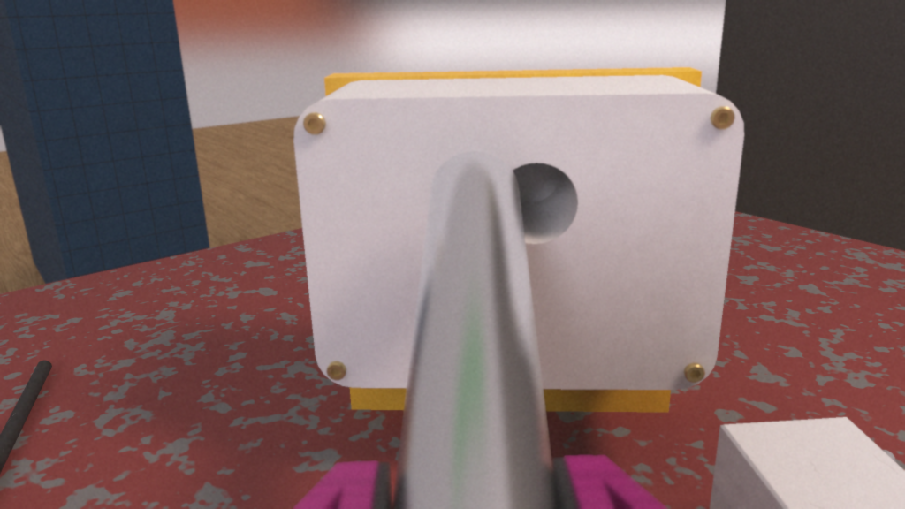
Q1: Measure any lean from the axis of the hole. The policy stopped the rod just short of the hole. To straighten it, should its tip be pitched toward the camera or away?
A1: Its tip should be pitched away from the camera.

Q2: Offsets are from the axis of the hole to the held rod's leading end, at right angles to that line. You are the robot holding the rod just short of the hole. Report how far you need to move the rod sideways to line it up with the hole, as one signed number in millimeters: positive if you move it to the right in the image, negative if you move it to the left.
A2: +13.9 mm

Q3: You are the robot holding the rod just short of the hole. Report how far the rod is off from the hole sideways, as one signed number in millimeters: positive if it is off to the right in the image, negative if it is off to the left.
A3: -13.9 mm

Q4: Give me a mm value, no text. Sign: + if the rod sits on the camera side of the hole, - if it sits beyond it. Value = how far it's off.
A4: 6.6
